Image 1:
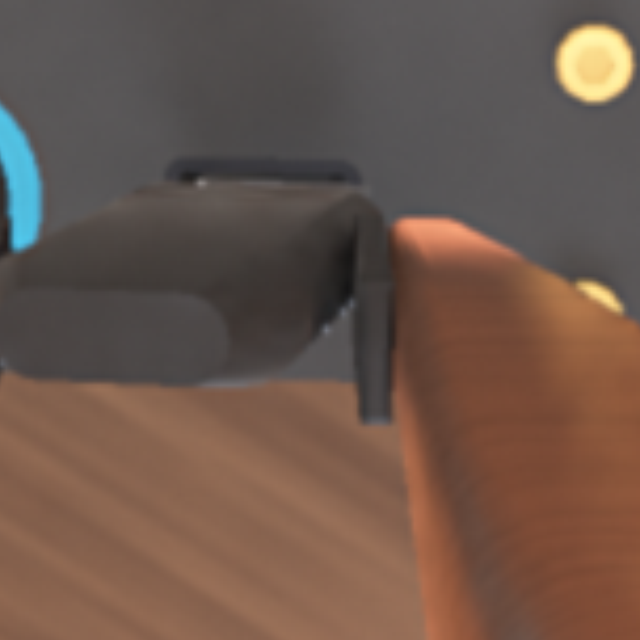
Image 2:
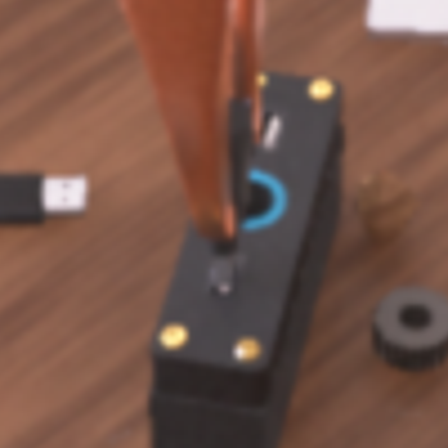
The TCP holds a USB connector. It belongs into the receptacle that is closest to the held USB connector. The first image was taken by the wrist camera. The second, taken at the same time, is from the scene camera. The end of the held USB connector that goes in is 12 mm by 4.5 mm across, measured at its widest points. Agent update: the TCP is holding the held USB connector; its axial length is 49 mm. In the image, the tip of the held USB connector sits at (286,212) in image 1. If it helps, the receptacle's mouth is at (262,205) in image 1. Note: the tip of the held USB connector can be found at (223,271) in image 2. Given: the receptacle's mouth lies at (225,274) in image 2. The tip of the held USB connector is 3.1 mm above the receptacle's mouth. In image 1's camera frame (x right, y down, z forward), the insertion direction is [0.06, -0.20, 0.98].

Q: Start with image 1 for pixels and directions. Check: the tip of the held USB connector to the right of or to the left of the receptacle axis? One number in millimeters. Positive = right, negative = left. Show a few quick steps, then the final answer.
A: Leading end at (286,212), receptacle at (262,205)
Gap along the axis ≈ 3.1 mm
Pushed straight in, it lands at (289,205)
Its miss has a component of 27.5 px right
Scale that way ≈ 13.62 px/mm
Offset = 27.5 / 13.62 = 2.0 mm
Answer: 2.0
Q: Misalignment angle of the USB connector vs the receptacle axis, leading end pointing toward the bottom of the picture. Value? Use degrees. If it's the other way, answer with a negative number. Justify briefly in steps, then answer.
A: Leading end at (286,212)
30 mm back along its center line: (191,280)
If it were straight, that would be at (253,304)
The difference has a component of 22.0 px toward the top of the picture
At about 16.2 px/mm, that's 22.0 / 16.2 = 1.4 mm
Its rear end leans asin(1.4 / 30) = 3° that way, so its leading end points toward the bottom of the picture
Answer: 3
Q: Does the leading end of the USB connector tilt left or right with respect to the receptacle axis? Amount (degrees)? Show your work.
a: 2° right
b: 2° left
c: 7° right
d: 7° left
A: Leading end at (286,212)
30 mm back along its center line: (191,280)
If it were straight, that would be at (253,304)
The difference has a component of 62.4 px left
At about 16.52 px/mm, that's 62.4 / 16.52 = 3.8 mm
Its rear end leans asin(3.8 / 30) = 7° that way, so its leading end points right
Answer: c
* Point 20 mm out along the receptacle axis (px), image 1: (238,260)
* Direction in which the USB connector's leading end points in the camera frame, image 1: [0.19, -0.15, 0.97]
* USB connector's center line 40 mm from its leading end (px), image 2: (233,146)
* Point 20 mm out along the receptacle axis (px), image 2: (224,220)
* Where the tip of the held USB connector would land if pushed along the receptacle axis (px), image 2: (224,279)
